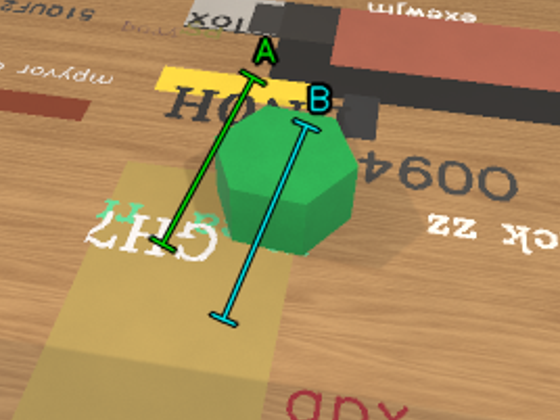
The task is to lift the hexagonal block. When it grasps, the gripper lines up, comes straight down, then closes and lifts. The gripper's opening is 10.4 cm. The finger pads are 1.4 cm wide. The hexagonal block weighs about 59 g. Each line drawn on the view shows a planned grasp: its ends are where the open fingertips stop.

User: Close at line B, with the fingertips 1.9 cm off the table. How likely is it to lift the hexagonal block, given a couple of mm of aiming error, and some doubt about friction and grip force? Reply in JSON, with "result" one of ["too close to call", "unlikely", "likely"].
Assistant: {"result": "likely"}
